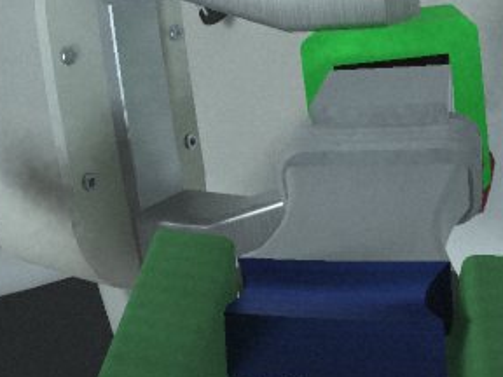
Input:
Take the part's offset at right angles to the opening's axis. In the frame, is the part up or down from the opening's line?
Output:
It's up from the line in the frame.
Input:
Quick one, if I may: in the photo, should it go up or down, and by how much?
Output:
Down, 2 mm
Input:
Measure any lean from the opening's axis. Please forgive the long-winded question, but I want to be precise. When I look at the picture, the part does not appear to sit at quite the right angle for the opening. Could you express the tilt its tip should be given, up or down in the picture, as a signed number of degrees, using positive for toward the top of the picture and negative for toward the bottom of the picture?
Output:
-13°
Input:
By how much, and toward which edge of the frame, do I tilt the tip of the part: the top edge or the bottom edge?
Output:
13° toward the bottom edge
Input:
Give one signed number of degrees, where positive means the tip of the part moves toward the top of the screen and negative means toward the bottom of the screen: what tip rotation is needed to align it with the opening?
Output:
-13
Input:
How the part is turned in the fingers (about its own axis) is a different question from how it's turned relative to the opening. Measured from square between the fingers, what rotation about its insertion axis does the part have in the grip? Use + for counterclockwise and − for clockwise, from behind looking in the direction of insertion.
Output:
11°
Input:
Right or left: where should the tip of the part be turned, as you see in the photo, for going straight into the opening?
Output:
left
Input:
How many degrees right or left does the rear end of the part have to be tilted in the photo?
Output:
7° right.
